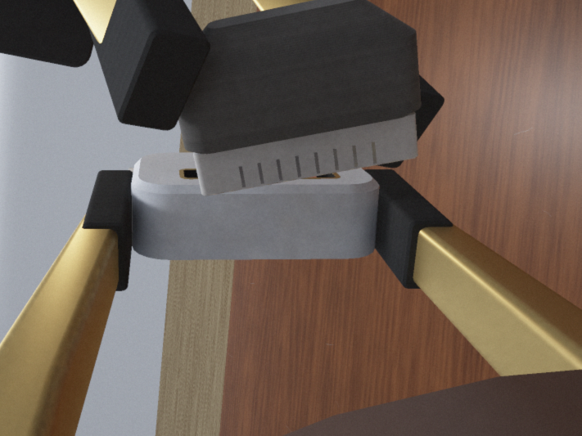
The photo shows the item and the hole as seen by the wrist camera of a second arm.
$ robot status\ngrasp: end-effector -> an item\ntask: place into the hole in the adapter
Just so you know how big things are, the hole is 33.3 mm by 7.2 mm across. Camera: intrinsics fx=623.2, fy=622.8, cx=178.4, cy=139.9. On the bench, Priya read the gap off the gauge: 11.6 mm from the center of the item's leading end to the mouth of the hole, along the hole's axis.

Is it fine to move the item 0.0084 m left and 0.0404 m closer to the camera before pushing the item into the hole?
Not yet. That move goes the wrong way. Tilt the item's rear end 10° right and 12° farther from the camera, pivoting on its leading end. Turn it 3° counterclockwise, as seen from its rear end. Move the item 0.0084 m left and 0.0404 m farther from the camera. Then push it straight in.

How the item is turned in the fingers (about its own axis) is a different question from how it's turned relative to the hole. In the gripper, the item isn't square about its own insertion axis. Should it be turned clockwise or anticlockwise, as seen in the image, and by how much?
anticlockwise, 23°

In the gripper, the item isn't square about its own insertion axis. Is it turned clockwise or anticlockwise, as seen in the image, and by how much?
clockwise, 23°

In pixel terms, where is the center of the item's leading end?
[305, 168]

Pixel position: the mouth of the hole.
[258, 173]

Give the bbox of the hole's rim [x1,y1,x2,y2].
[183, 169, 337, 178]

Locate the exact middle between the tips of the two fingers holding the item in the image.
[295, 110]

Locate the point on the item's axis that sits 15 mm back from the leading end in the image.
[292, 77]

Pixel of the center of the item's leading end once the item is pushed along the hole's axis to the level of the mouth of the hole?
[302, 240]

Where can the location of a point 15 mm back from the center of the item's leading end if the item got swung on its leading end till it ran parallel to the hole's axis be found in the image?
[310, 71]
